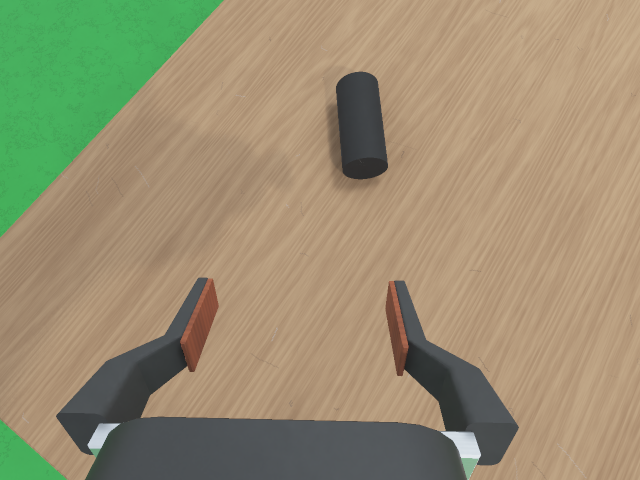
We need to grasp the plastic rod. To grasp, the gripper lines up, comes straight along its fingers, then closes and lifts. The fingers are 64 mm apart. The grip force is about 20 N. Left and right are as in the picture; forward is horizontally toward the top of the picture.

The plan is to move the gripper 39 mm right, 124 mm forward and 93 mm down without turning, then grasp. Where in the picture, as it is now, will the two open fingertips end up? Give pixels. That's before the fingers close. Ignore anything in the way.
(321, 138) and (410, 139)

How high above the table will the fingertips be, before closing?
23 mm

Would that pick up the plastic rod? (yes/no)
yes
